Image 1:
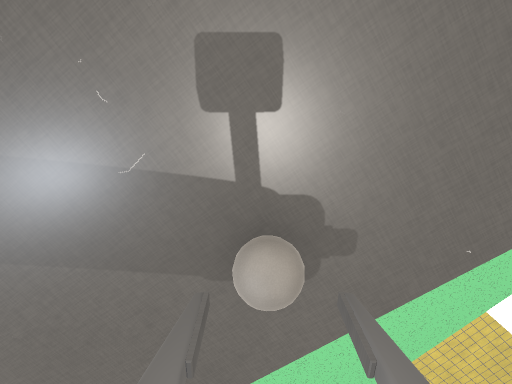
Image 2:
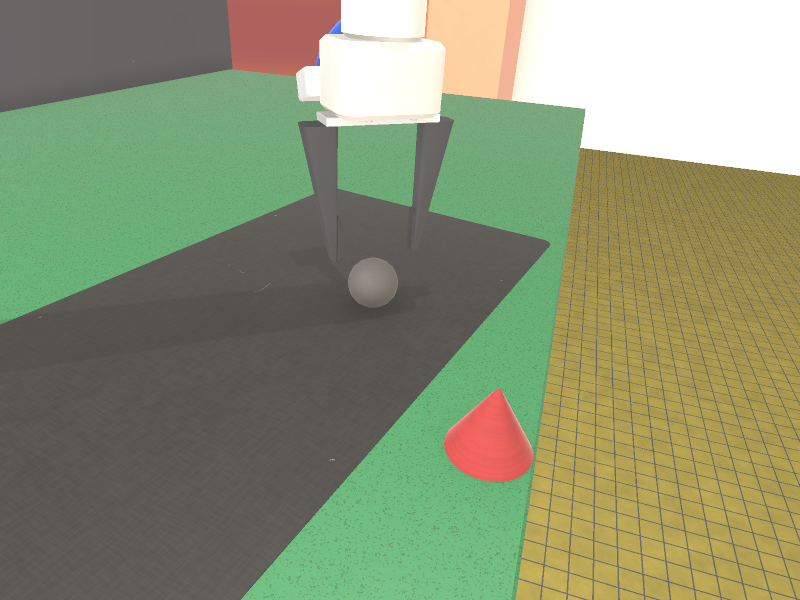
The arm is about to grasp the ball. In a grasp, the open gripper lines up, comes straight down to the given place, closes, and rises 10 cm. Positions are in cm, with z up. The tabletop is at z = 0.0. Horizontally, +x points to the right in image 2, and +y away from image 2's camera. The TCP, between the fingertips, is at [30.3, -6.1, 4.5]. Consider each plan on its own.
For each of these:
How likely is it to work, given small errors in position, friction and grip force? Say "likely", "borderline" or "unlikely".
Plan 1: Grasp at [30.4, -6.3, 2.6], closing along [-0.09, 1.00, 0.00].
borderline
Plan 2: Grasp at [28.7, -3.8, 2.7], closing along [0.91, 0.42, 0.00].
unlikely
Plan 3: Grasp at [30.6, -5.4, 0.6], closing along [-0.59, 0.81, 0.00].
likely
